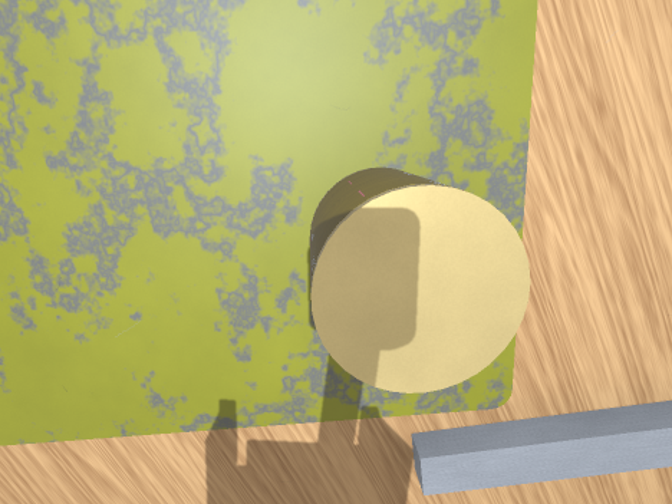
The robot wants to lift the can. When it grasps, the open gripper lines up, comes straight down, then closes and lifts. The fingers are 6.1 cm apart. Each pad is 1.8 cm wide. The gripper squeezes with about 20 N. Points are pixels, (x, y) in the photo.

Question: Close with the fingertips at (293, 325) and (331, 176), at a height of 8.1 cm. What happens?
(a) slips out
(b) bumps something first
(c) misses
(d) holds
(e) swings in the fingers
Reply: a
